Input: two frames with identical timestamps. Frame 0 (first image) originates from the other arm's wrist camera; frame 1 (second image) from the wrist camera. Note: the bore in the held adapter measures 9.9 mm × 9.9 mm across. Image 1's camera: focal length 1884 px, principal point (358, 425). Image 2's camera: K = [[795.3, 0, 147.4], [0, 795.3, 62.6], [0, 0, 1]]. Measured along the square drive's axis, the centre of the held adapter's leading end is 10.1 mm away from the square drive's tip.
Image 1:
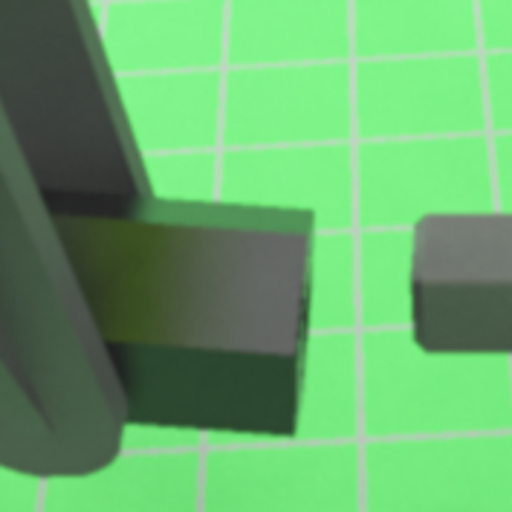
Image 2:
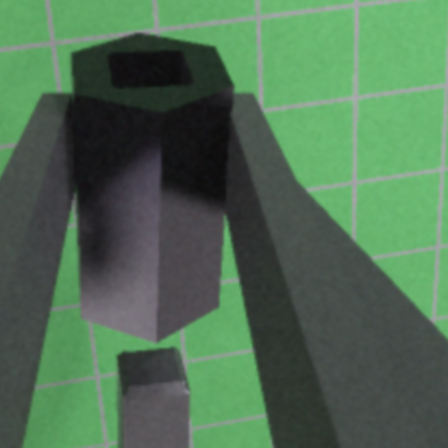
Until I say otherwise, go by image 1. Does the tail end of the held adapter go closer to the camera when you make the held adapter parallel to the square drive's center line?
no
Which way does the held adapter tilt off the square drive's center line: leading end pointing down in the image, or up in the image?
down
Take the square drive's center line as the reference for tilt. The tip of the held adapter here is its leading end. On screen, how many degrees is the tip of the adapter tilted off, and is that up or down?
4°, down
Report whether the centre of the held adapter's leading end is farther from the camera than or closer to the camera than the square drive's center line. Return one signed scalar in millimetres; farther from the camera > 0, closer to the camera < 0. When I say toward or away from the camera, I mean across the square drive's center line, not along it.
2.9
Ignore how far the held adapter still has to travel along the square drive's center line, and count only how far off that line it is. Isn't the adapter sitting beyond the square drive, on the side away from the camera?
Yes
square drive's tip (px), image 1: (412, 283)
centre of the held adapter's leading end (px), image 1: (306, 322)
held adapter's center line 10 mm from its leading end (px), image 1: (199, 313)
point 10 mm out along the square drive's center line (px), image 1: (303, 282)
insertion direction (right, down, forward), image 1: [1.00, 0.01, -0.10]
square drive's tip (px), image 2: (152, 366)
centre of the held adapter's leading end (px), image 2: (145, 287)
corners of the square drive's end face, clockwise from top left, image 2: (121, 350), (174, 344), (184, 383), (128, 388)
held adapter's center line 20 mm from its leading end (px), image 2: (147, 170)
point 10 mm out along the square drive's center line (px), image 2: (153, 307)
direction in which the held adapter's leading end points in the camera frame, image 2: [-0.01, 0.90, 0.44]
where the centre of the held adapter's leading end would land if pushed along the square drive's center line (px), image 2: (145, 344)
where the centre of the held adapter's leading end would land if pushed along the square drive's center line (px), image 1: (414, 322)
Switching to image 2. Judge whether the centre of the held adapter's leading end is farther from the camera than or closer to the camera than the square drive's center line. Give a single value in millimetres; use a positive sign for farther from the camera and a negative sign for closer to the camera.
4.5
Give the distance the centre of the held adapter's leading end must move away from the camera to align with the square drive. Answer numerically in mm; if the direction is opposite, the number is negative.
-4.5
